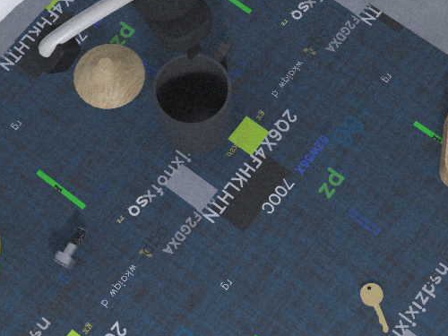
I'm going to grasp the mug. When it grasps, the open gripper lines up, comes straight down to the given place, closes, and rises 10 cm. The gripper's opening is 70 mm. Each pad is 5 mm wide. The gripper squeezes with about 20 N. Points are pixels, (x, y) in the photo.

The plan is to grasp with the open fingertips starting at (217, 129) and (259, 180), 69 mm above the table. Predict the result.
A finger hits the mug on the way in.
